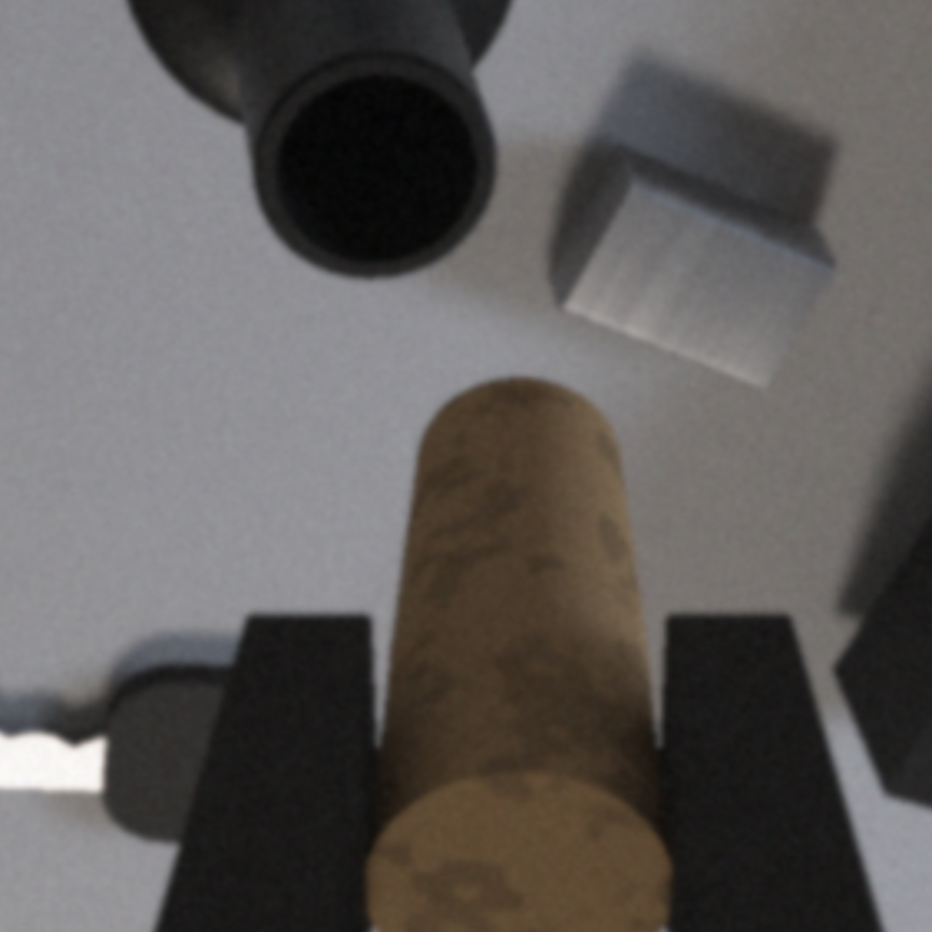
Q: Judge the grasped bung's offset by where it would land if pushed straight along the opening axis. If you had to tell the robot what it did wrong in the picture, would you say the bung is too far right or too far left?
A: I'd say it's too far right.

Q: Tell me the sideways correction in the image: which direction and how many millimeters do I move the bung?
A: Left, 3.2 mm

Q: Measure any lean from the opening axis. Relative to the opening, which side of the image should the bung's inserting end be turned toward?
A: Left

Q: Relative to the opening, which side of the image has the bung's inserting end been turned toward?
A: Right

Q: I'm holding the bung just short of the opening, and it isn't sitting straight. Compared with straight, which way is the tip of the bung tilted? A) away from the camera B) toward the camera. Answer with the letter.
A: A
